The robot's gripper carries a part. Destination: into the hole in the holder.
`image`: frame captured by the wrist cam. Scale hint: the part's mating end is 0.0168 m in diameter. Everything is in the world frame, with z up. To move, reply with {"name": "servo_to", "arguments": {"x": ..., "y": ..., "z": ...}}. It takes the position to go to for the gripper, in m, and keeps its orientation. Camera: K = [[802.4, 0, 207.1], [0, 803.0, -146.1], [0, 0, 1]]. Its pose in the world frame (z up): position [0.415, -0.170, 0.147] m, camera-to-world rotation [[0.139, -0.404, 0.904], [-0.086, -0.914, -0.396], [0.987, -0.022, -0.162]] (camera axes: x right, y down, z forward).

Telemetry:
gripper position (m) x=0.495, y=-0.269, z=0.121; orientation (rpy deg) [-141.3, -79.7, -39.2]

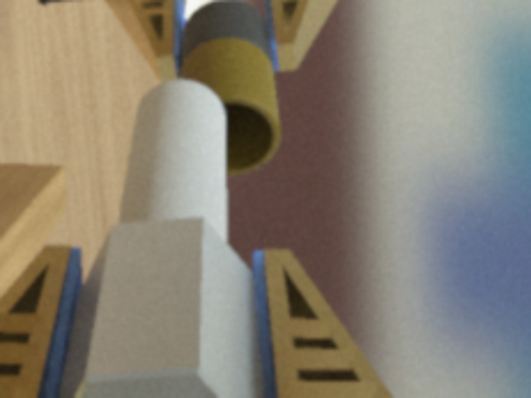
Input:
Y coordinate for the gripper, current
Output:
-0.269 m

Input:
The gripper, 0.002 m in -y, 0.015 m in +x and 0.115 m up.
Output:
{"name": "servo_to", "arguments": {"x": 0.510, "y": -0.271, "z": 0.236}}

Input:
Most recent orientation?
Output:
[-141.3, -79.7, -39.2]
